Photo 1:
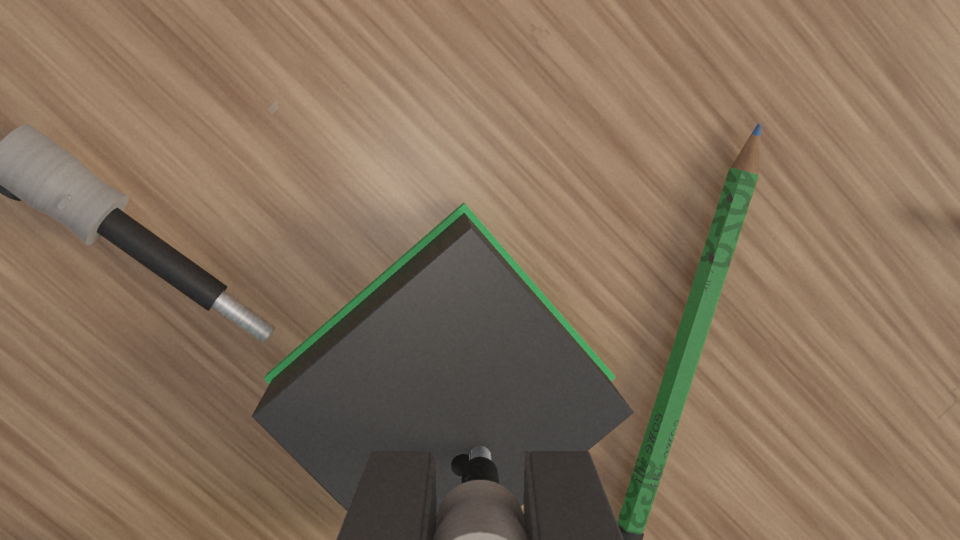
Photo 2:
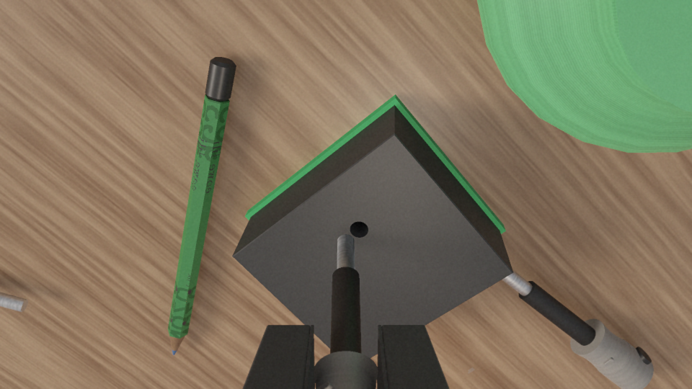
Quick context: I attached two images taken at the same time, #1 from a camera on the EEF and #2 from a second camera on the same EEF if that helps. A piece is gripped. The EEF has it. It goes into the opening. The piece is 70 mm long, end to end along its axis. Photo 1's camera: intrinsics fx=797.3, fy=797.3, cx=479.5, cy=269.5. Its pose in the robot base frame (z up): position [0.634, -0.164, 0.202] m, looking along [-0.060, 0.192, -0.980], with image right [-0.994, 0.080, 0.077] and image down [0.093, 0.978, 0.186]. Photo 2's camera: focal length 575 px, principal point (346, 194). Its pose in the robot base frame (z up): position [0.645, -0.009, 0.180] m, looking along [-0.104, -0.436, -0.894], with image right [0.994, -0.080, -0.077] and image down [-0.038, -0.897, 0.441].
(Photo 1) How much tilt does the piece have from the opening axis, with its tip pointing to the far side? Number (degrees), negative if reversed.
11
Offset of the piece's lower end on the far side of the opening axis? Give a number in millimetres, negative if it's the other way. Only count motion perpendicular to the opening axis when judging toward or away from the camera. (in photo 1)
-2.1
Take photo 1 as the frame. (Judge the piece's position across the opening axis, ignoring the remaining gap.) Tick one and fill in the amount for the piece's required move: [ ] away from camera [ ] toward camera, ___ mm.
Away from camera, 2.1 mm
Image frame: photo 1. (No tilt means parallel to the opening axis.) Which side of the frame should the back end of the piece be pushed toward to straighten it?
Right
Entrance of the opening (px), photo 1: (462, 465)
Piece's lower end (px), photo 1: (480, 456)
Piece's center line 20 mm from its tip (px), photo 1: (480, 482)
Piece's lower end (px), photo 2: (345, 240)
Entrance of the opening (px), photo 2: (359, 229)
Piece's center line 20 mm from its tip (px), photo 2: (345, 291)
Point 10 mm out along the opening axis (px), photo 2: (357, 248)
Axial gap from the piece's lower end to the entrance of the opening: 1.8 mm
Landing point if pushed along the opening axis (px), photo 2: (346, 237)
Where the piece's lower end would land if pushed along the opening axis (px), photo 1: (479, 453)
